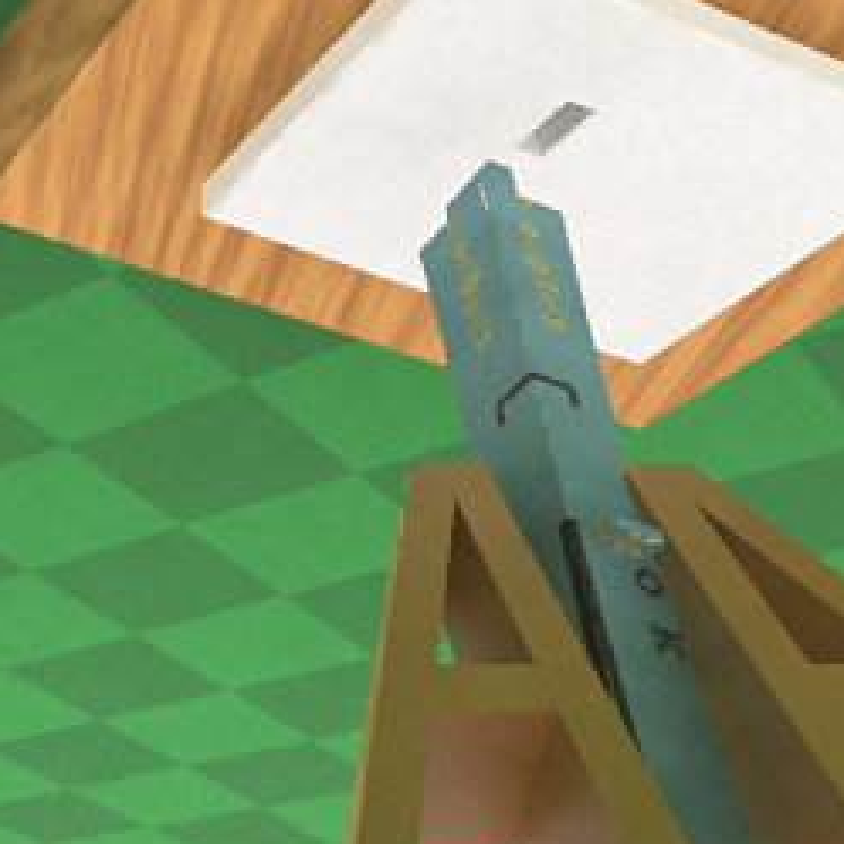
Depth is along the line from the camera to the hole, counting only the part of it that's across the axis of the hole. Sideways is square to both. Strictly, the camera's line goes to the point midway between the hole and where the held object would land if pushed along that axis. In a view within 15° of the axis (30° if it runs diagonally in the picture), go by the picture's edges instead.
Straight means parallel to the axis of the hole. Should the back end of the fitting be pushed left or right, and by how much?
Left, 3°
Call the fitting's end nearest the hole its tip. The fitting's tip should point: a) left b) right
b
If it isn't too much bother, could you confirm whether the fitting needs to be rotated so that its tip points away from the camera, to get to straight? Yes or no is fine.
No
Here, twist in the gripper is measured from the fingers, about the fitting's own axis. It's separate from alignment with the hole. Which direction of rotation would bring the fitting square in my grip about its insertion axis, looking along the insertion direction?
Counterclockwise
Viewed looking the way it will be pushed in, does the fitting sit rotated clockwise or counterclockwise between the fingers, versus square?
clockwise
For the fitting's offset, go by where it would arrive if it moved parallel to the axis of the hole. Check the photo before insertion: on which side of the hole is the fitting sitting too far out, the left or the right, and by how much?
The left, 5.7 mm
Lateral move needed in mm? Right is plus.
5.7 mm
